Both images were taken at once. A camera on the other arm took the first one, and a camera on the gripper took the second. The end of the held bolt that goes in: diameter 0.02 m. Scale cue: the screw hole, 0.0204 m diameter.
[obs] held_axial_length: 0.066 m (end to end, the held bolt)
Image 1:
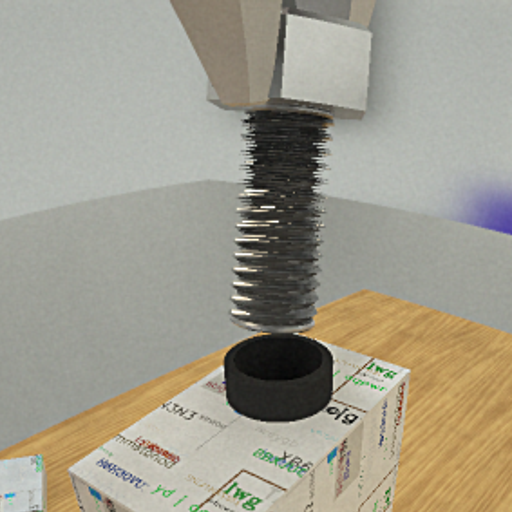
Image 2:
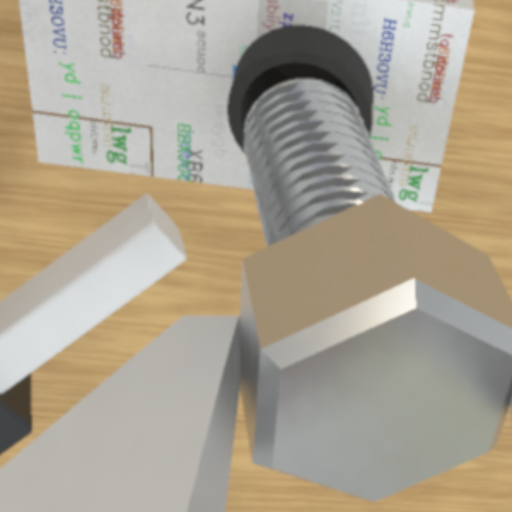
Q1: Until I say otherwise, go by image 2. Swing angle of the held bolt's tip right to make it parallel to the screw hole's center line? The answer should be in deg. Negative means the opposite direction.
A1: 13
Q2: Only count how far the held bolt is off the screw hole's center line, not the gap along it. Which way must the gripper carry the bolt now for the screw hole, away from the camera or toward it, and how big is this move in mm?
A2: Away from the camera, 2.1 mm.
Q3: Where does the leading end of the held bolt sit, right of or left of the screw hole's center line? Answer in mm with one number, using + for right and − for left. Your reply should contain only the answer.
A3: 0.6
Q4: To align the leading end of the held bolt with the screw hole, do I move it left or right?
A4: left
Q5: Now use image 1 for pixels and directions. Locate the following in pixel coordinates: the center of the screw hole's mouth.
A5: (278, 357)
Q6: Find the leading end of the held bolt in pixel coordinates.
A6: (272, 322)
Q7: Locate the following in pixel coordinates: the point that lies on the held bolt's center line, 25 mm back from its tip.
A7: (280, 211)
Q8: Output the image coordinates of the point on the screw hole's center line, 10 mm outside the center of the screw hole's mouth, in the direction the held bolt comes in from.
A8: (277, 318)
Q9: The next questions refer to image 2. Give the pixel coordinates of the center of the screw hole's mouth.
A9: (300, 118)
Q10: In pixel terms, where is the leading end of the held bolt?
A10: (302, 132)
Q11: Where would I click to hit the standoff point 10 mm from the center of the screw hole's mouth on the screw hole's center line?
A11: (295, 149)
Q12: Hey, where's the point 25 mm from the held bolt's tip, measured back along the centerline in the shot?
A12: (329, 217)
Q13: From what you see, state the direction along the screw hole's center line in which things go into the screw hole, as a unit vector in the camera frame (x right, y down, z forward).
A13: [0.00, -0.69, 0.72]
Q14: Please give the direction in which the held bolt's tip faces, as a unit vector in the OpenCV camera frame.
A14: [-0.23, -0.67, 0.70]
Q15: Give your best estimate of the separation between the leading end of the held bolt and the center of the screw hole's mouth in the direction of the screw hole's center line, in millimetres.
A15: 8.0
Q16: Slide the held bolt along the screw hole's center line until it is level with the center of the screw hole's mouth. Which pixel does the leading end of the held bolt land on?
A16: (305, 108)
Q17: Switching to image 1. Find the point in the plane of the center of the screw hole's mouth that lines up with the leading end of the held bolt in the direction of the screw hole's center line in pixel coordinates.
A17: (273, 353)
